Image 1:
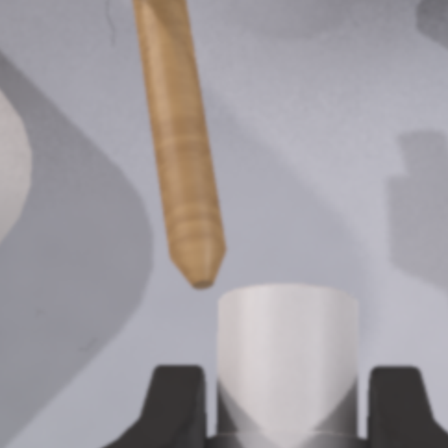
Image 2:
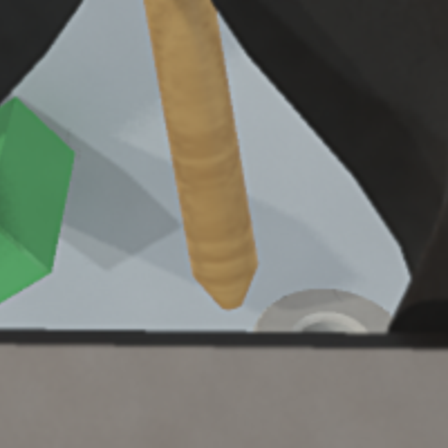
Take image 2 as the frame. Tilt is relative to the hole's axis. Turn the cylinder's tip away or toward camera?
away
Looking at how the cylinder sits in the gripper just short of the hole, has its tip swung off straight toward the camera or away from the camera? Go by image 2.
Its tip has swung 8° toward the camera.
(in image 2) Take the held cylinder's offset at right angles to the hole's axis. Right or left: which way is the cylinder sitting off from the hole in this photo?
left
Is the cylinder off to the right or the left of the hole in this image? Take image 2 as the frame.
The left
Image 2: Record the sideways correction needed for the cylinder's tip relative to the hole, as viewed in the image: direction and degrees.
Left, 11°
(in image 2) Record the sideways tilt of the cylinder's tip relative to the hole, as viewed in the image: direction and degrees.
Right, 11°
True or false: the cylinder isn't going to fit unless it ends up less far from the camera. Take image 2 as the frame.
True
